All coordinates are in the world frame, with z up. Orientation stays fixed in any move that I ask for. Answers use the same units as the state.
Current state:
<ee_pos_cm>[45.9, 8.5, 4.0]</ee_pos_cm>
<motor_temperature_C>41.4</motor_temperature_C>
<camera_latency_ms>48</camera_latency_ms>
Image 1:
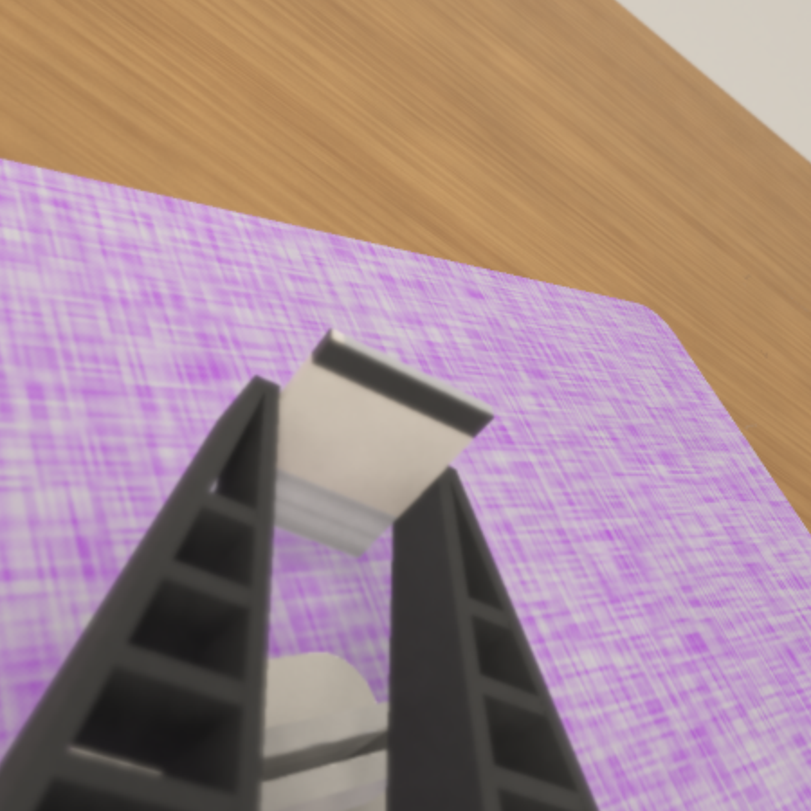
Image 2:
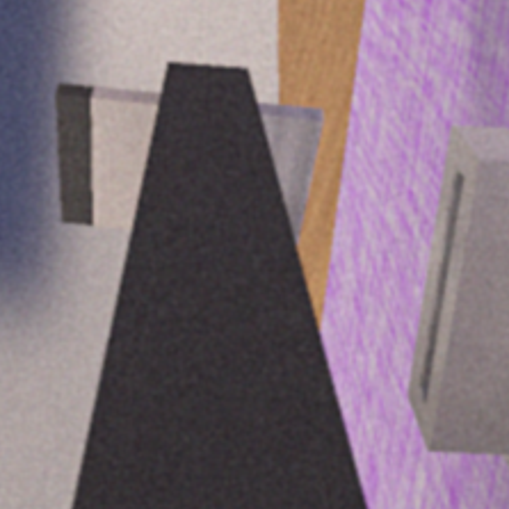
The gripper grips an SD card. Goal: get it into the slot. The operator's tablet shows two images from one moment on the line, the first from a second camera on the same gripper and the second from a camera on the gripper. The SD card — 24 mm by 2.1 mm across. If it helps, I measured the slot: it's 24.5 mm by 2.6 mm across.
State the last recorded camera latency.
48 ms

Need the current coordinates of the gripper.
[45.9, 8.5, 4.0]

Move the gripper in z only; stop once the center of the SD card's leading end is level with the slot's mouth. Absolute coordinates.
[45.9, 8.5, 3.1]
